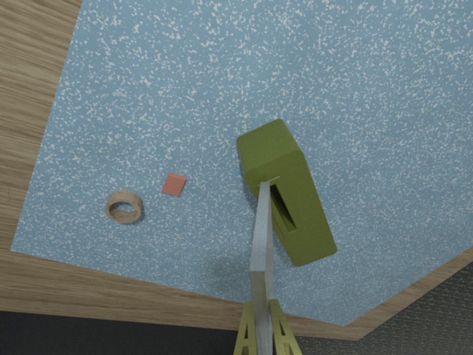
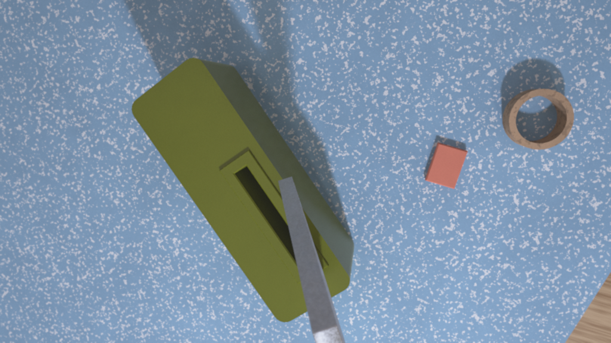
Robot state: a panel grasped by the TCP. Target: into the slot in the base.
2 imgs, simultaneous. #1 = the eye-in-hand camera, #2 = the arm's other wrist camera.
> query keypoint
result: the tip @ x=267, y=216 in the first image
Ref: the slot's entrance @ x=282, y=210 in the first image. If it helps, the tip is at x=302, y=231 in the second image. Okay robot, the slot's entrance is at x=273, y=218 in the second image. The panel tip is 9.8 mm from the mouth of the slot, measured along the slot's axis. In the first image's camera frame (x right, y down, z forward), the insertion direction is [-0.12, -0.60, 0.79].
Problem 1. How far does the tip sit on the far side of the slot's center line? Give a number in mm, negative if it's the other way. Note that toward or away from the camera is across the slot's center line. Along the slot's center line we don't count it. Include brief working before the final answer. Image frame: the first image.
The first image: tip at x=267, y=216, slot at x=282, y=210
The second image: tip at x=302, y=231, slot at x=273, y=218
Let g be the gap along the axis, d the offset away from the first image's camera, and s the offset to the right in the first image
s ≈ -12.6 mm
In the first image it looks 0.2 mm out along the axis: 0.73 g + 0.68 d + 0.03 s = 0.2
In the second image it looks 14.1 mm across the axis (right is positive): -0.91 d - 0.41 s = 14.1
Solving: g = 9.9 mm, d = -9.8 mm
Answer: -9.8

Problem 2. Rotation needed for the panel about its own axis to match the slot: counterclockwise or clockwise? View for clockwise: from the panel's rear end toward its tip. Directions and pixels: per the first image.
counterclockwise

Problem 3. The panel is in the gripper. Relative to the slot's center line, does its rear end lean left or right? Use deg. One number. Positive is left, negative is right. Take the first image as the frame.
9

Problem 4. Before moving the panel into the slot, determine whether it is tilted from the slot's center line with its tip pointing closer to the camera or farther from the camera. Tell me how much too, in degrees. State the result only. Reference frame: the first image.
farther, 19°

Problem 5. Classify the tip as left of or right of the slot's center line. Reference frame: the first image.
left

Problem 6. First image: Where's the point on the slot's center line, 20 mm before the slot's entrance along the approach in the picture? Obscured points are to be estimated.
x=289, y=229

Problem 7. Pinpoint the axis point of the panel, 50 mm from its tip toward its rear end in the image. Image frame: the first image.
x=265, y=259

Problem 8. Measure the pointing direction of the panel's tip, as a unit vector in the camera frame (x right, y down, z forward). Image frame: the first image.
[0.13, -0.37, 0.92]

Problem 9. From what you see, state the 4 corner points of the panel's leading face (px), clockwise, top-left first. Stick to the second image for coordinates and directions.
x=278, y=180, x=291, y=176, x=324, y=276, x=312, y=280

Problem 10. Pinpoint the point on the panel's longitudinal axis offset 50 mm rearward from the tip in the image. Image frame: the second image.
x=322, y=302

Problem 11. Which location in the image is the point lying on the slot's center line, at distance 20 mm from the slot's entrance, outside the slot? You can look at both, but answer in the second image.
x=263, y=230

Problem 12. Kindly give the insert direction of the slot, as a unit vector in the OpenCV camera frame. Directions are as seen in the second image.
[0.15, -0.17, 0.97]

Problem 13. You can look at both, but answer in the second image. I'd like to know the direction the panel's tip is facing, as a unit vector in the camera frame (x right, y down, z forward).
[-0.15, -0.38, 0.91]

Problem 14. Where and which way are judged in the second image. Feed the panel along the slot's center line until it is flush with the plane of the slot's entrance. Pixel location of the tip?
x=305, y=225

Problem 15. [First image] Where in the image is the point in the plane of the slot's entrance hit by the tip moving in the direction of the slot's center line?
x=264, y=207
